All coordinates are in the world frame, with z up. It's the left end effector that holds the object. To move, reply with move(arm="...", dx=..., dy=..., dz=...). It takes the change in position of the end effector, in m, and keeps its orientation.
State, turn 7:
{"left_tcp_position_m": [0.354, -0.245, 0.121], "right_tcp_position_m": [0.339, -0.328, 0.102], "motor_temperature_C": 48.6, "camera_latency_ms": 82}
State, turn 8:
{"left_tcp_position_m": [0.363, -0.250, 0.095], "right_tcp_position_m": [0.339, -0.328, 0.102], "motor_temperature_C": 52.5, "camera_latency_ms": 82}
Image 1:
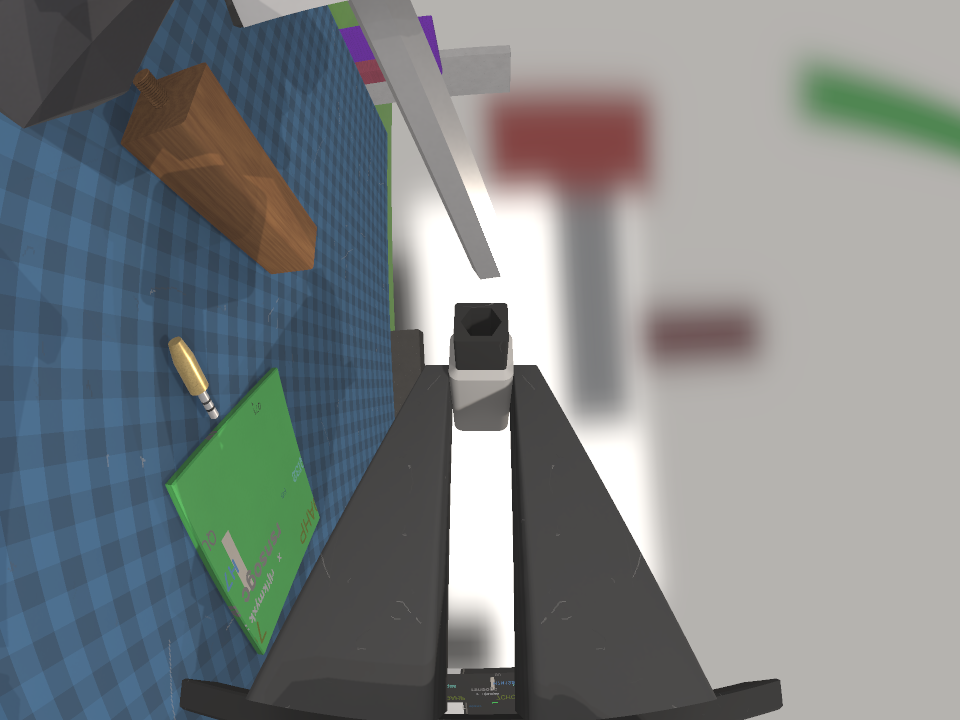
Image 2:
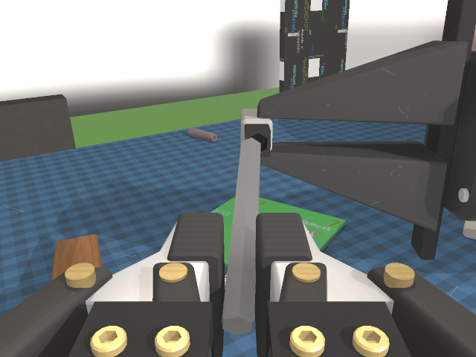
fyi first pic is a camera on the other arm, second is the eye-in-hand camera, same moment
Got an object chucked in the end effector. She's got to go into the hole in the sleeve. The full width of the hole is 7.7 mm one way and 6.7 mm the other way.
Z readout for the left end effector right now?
0.095
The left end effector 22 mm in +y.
move(arm="left", dx=0.000, dy=0.022, dz=0.000)
